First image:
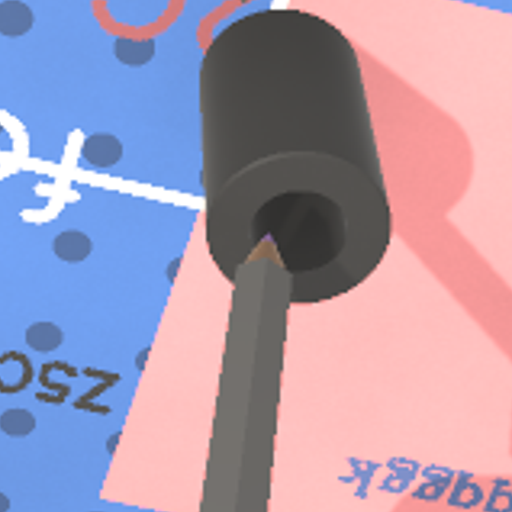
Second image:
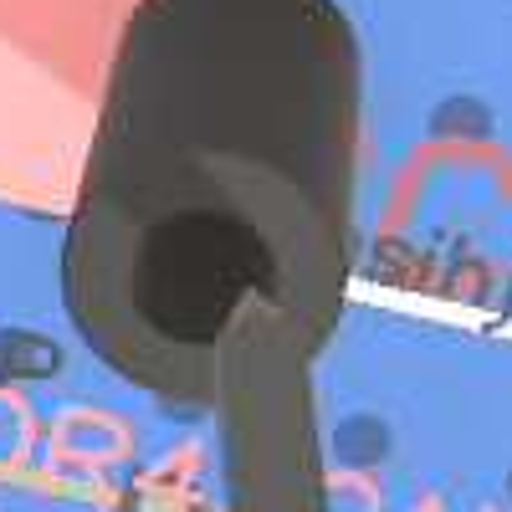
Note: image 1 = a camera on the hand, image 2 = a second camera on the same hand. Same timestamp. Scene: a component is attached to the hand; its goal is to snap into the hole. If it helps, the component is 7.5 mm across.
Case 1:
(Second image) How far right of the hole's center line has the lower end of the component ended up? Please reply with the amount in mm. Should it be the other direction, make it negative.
4
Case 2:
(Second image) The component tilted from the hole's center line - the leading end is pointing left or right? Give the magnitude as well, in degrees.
left, 8°
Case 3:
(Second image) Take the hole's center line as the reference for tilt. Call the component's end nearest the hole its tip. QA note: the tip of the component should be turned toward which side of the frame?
Right
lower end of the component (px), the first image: (268, 236)
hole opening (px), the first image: (298, 231)
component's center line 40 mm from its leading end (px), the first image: (238, 471)
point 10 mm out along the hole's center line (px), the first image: (305, 282)
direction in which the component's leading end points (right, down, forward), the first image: [0.13, -0.43, 0.89]
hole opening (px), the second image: (203, 278)
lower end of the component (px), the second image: (250, 290)
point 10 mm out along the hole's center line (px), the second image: (191, 347)
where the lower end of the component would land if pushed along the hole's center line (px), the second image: (251, 281)
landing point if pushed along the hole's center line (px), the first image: (267, 230)
